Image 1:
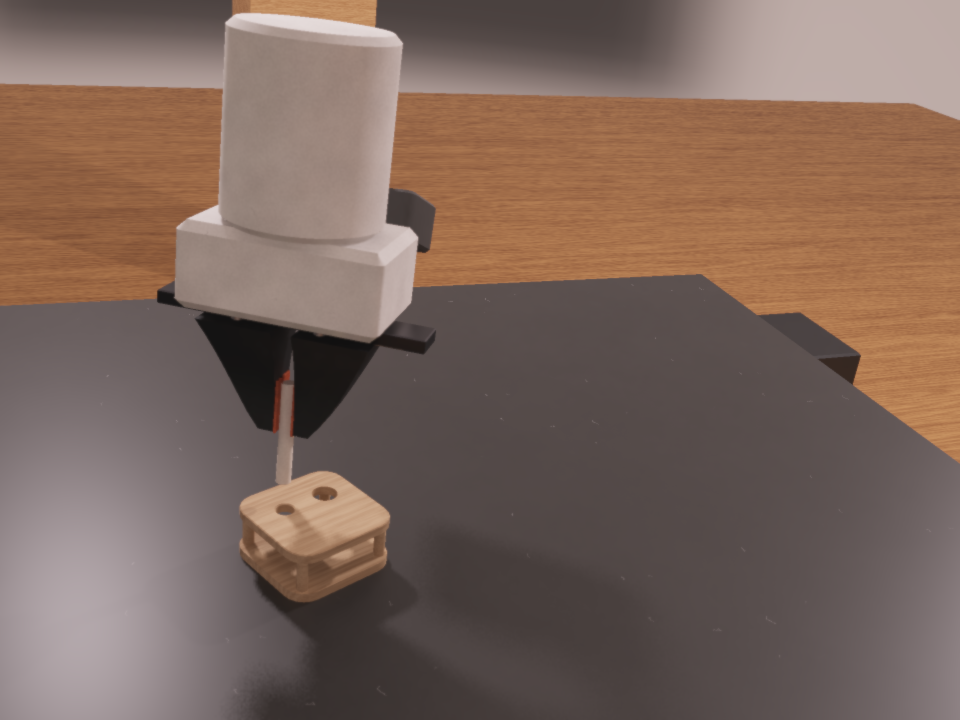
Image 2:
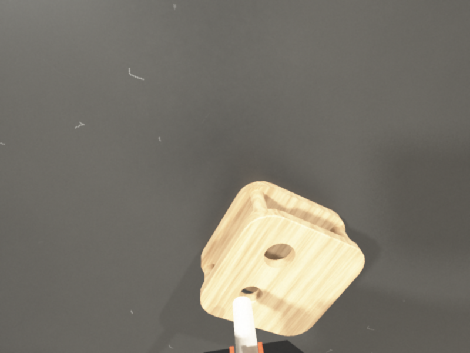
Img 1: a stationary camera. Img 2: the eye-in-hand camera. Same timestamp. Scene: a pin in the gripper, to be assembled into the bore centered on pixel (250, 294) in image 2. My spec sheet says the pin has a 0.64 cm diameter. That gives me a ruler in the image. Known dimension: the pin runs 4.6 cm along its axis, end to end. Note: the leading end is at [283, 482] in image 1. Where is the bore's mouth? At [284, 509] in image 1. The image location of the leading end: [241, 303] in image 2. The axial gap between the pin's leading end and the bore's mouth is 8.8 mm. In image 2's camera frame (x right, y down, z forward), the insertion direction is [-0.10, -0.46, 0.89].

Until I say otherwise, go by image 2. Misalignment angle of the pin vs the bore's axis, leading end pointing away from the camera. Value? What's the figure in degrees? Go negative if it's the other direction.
7
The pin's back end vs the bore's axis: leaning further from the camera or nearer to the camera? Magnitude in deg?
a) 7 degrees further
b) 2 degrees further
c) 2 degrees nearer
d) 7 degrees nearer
d
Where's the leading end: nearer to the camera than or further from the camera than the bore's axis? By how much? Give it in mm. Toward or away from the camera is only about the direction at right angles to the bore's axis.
nearer, 6.8 mm
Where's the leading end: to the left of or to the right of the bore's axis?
left
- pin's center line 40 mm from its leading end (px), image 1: [288, 395]
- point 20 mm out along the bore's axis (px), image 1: [286, 469]
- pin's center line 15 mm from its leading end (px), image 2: [245, 339]
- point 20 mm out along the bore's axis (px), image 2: [258, 344]
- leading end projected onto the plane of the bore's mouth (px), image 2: [239, 283]
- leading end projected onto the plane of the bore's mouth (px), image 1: [282, 499]
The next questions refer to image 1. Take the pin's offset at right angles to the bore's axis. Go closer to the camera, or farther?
Closer.
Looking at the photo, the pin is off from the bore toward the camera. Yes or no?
No
